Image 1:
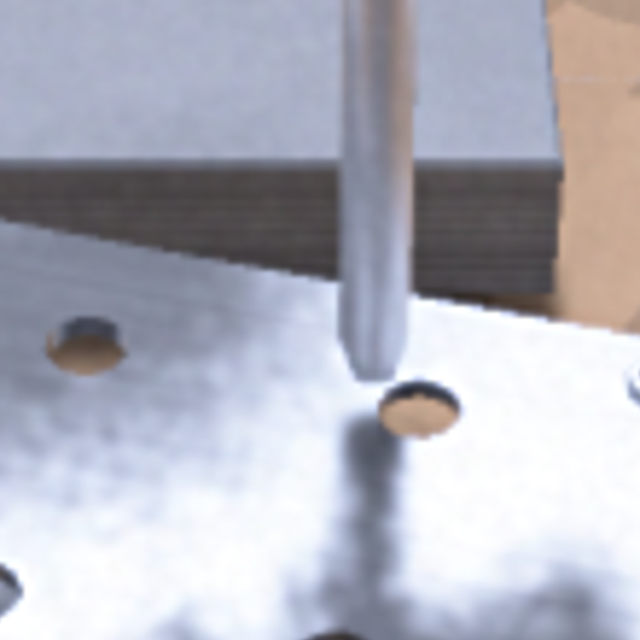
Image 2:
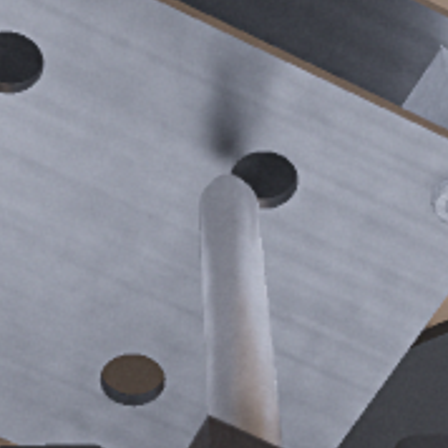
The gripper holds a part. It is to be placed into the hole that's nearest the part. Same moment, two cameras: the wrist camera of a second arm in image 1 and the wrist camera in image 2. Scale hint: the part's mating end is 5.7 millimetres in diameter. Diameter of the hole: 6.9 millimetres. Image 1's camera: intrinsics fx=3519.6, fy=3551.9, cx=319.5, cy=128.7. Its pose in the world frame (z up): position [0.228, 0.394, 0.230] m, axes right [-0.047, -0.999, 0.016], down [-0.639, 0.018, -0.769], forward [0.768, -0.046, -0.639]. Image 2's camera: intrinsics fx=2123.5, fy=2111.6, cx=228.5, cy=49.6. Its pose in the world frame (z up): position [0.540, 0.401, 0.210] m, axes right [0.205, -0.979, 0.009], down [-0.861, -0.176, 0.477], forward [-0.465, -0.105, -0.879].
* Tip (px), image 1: (373, 372)
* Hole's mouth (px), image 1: (420, 409)
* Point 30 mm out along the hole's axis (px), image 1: (433, 120)
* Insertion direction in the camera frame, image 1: [-0.02, 0.77, 0.64]
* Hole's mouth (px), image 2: (263, 180)
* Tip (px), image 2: (226, 190)
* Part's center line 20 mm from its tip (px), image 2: (233, 283)
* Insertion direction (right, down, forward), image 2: [-0.01, -0.48, 0.88]
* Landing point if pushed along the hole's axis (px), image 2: (226, 170)
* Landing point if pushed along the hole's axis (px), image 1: (372, 406)
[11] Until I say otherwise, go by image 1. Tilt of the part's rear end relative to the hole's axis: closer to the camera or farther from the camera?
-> Farther
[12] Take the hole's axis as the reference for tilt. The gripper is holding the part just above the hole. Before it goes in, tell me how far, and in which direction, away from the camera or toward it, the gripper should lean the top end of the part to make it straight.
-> 8 degrees, toward the camera
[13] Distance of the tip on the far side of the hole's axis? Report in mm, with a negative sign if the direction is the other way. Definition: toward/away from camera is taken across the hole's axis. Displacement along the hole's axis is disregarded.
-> 0
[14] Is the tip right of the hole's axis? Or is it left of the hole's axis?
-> Left
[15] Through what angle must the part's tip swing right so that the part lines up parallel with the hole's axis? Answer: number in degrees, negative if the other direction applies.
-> -1
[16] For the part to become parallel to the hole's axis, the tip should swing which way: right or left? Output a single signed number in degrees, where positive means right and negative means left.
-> -1
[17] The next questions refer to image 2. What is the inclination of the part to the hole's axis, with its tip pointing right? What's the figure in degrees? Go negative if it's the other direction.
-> -2
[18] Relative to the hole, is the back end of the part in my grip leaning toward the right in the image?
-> Yes
